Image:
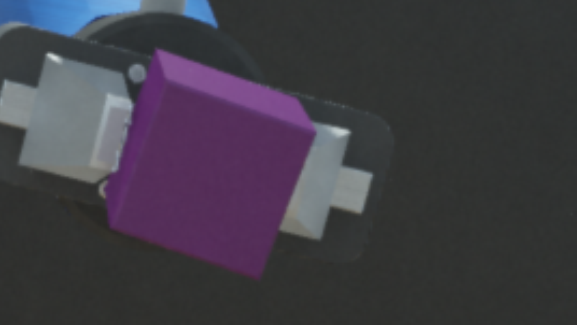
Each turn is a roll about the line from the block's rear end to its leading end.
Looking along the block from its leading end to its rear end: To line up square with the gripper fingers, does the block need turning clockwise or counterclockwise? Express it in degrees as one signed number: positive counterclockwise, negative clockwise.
5.0
